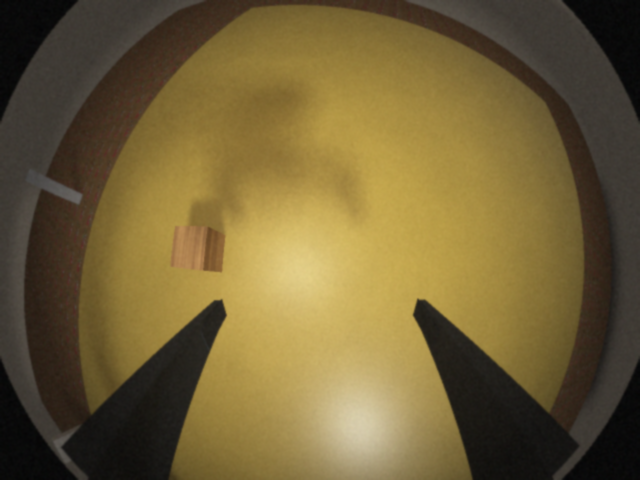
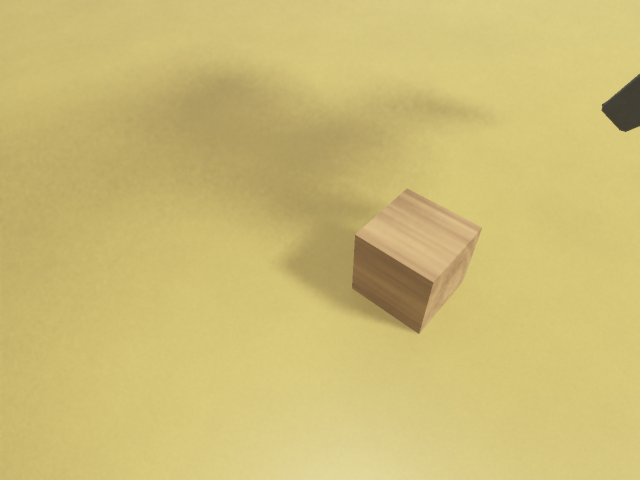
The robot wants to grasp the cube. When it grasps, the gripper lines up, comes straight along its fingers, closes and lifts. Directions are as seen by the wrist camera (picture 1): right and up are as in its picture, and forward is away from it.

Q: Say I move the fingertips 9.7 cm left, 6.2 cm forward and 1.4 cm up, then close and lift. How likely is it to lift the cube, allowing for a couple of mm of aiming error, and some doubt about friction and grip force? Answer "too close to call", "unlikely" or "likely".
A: likely

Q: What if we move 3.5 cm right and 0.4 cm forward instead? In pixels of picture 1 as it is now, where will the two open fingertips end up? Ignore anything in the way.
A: (293, 309) and (463, 298)

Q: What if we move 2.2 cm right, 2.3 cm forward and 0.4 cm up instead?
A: (274, 292) and (430, 288)

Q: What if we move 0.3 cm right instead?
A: (230, 307) and (420, 306)
